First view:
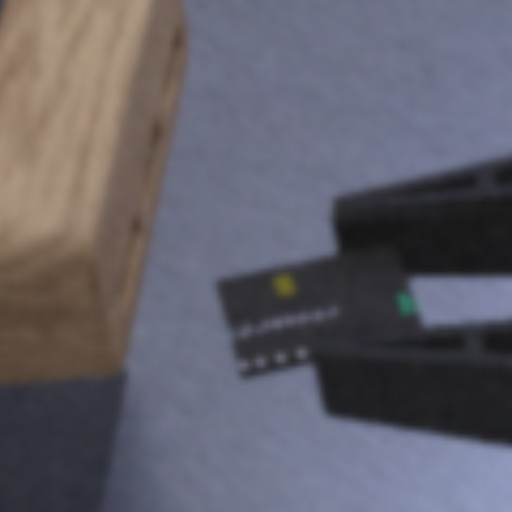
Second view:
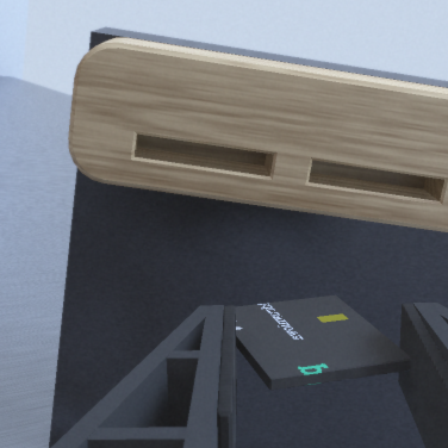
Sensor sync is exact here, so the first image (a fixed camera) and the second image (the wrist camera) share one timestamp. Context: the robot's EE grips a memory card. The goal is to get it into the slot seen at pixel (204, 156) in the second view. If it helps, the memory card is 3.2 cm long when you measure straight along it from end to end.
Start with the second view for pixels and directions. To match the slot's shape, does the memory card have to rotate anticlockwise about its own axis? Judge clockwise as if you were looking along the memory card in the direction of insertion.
no
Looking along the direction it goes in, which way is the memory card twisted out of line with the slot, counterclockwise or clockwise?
It's twisted 10.1° counterclockwise out of line.
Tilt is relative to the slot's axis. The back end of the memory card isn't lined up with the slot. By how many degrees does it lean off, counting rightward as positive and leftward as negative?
+13.4°
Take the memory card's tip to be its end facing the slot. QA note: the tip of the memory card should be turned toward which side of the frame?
Right
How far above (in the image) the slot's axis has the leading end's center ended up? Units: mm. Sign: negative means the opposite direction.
-26.9
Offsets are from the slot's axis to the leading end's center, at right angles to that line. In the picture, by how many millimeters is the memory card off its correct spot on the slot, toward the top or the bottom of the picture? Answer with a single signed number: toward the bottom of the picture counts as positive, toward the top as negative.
+26.9 mm
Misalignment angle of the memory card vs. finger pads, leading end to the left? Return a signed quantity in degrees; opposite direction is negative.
17.2
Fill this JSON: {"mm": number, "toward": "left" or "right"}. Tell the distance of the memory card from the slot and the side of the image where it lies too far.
{"mm": 13.2, "toward": "right"}
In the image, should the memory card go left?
Yes
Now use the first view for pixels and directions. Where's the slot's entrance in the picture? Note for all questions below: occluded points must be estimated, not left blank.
[130, 261]
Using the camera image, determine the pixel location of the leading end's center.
[228, 329]
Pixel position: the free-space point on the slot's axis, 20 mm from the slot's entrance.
[255, 252]
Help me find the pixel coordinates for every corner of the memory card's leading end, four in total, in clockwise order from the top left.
[214, 280], [240, 370], [241, 379], [216, 289]
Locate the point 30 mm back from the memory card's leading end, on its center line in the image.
[399, 292]
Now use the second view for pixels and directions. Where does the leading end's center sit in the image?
[276, 306]
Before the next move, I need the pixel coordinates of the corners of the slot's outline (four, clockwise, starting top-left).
[136, 134], [274, 154], [270, 177], [133, 157]
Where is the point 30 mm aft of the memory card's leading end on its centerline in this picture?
[338, 369]
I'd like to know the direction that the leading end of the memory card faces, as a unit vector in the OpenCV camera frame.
[-0.27, -0.34, 0.90]
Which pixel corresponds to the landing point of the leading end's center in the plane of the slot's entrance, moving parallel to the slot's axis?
[270, 290]
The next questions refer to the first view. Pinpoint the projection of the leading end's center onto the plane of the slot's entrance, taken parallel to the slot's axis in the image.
[168, 333]
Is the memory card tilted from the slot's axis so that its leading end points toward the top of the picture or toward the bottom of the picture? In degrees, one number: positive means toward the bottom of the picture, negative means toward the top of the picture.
7.6
